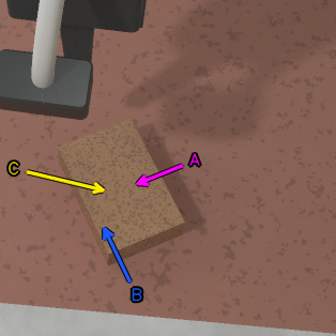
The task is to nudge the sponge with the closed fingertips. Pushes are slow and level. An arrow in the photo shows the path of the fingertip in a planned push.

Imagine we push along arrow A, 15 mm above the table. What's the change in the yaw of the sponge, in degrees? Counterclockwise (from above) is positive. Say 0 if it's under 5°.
0
